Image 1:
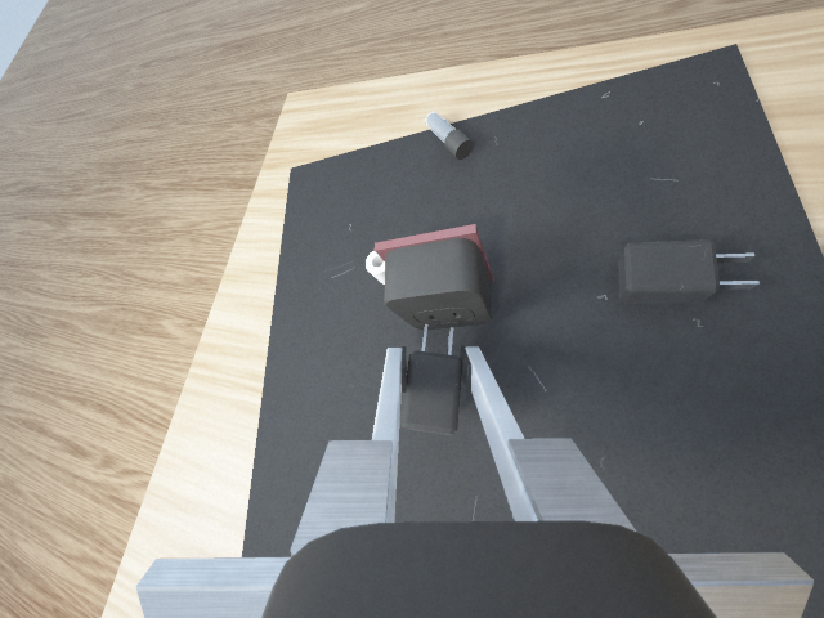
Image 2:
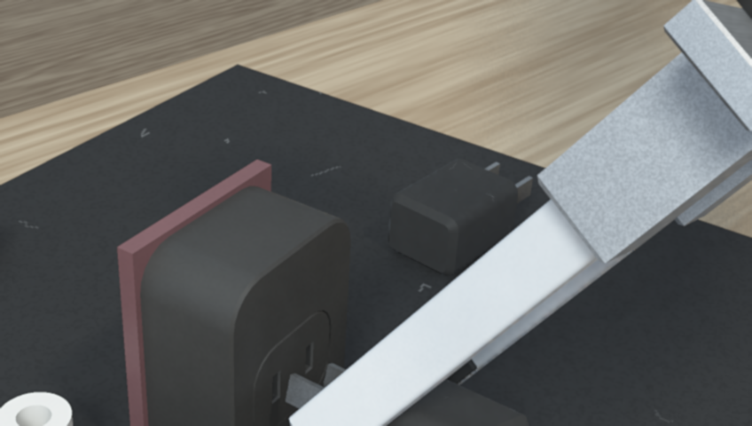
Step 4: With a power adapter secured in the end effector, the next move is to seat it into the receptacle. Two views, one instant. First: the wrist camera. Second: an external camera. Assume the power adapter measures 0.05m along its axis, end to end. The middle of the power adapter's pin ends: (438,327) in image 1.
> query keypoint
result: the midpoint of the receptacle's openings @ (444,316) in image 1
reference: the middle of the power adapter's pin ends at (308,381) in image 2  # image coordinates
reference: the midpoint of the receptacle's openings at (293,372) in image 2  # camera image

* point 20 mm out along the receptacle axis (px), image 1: (445,355)
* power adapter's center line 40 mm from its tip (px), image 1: (429,409)
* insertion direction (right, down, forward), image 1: [-0.01, -0.95, 0.32]
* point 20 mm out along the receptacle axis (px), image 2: (367,406)
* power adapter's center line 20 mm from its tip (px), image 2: (378,416)
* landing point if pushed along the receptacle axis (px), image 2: (286,371)
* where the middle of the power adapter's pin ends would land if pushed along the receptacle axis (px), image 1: (438,316)

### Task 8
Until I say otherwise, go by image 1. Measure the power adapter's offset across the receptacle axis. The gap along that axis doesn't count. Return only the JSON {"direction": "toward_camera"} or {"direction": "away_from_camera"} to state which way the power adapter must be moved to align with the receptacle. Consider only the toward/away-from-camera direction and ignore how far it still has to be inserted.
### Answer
{"direction": "away_from_camera"}

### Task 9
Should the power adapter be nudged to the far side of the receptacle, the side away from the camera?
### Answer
Yes

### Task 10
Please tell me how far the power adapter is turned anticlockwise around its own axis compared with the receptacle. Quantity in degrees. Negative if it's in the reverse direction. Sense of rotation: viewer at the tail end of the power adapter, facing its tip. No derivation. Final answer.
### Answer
-19

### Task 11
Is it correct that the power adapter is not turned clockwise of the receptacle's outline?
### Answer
No

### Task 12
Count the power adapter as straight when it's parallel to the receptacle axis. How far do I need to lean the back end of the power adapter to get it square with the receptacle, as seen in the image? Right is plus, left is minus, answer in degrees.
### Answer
8°

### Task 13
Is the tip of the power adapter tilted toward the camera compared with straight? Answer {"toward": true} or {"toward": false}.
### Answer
{"toward": false}

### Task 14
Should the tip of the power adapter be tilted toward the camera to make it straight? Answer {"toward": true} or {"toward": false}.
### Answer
{"toward": true}

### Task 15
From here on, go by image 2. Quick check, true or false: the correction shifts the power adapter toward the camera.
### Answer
False

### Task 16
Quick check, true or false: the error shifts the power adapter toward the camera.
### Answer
True
